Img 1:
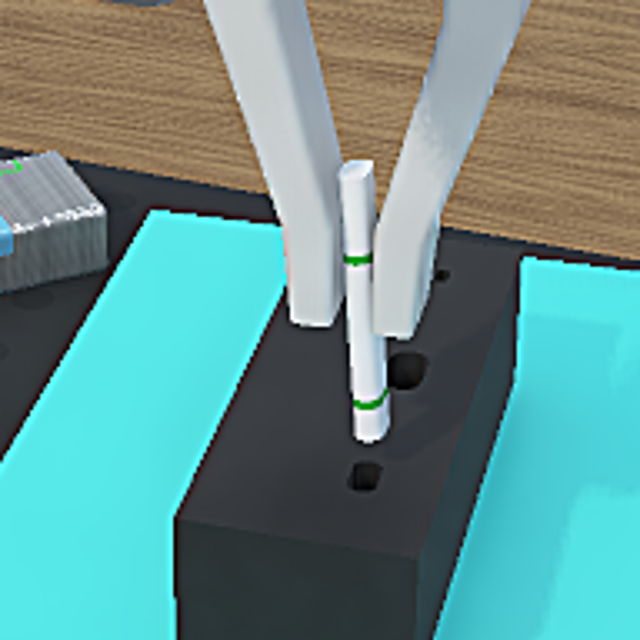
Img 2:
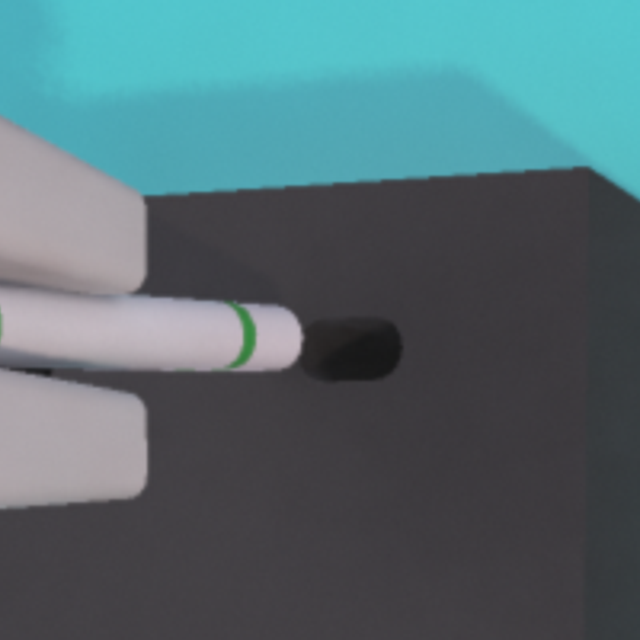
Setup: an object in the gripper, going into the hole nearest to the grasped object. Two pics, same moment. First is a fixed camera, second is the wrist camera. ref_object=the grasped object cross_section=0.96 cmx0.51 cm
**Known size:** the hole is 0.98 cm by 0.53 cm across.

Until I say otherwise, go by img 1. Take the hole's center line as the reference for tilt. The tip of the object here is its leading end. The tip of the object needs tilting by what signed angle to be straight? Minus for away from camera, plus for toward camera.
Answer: -7°
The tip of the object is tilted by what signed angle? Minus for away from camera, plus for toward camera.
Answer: +7°
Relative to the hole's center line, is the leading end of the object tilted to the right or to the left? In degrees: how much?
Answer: Right, 5°
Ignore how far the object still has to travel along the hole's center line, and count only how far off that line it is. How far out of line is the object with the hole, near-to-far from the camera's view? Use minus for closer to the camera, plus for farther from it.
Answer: +5.2 mm
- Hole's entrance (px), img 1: (364, 476)
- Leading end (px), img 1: (372, 428)
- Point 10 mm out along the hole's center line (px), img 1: (366, 430)
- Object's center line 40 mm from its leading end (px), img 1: (358, 222)
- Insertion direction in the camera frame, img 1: [0.05, 0.87, 0.49]
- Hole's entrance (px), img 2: (349, 349)
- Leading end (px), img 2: (252, 339)
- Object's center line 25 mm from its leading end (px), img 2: (39, 329)
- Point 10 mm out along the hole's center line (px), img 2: (291, 332)
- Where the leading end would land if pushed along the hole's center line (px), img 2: (293, 350)
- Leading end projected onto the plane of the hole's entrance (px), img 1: (371, 460)
